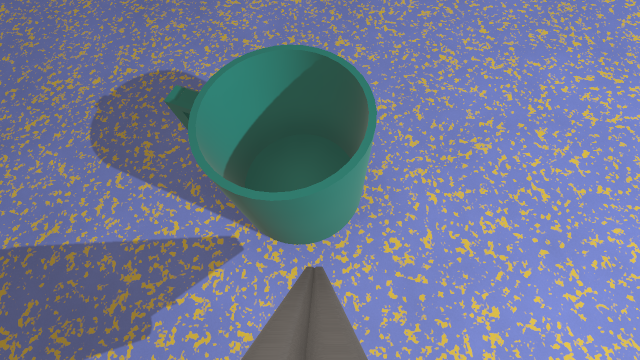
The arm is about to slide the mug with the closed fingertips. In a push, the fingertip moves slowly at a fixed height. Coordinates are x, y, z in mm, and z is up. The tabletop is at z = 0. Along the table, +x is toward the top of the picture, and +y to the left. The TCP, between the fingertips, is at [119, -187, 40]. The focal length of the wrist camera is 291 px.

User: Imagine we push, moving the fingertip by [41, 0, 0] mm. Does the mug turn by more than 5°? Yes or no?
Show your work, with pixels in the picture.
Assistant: The push goes from [314, 271] to [315, 192].
In the picture, it goes mostly up.
The center of mass is at [286, 158]. Projected to the push's height, it's at [284, 153].
The push's line passes right of the center of mass.
Pushing up, right of the center of mass, turns it counterclockwise.
Answer: Yes
